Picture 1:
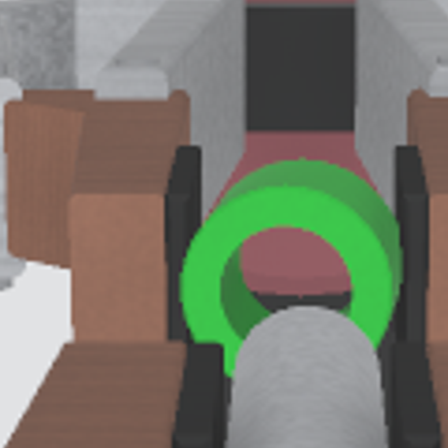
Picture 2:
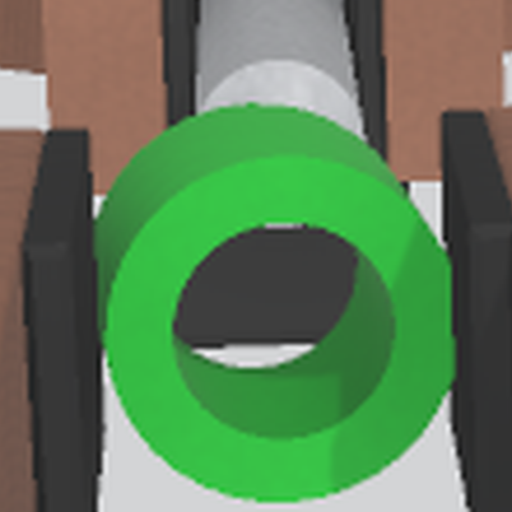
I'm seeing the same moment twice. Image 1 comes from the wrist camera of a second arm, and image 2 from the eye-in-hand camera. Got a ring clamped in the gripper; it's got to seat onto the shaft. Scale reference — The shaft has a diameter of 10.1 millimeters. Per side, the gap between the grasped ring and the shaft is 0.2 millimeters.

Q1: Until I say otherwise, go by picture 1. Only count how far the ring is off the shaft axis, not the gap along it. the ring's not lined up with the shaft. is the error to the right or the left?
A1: to the left
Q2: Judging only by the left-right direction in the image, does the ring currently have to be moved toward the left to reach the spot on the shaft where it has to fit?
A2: No
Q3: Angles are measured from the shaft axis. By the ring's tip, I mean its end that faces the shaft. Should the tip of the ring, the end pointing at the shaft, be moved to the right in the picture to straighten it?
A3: Yes
